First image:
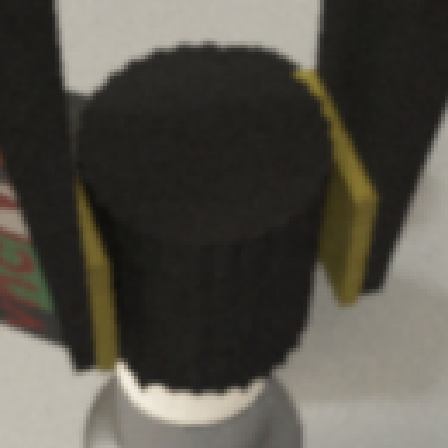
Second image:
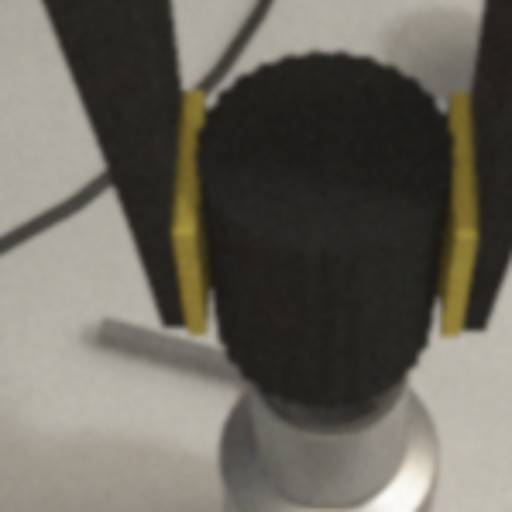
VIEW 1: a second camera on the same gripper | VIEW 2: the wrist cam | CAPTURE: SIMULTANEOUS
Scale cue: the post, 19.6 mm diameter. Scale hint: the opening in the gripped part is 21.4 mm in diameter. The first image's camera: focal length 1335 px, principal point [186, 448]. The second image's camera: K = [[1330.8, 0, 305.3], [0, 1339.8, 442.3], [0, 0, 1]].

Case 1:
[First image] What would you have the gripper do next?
Shift the gripped part 0.8 mm left. Then push it straight on.
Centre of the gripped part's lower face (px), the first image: [201, 302]
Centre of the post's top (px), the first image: [193, 356]
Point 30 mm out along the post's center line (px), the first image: [194, 202]
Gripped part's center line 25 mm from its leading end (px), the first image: [204, 159]
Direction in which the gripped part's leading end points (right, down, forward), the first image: [0.00, 0.46, 0.89]
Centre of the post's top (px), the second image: [330, 367]
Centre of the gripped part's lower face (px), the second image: [324, 313]
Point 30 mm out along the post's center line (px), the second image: [333, 209]
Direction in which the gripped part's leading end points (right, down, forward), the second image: [0.01, 0.48, 0.88]
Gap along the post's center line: 11.4 mm
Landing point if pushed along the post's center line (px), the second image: [323, 367]
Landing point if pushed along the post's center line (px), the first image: [200, 354]
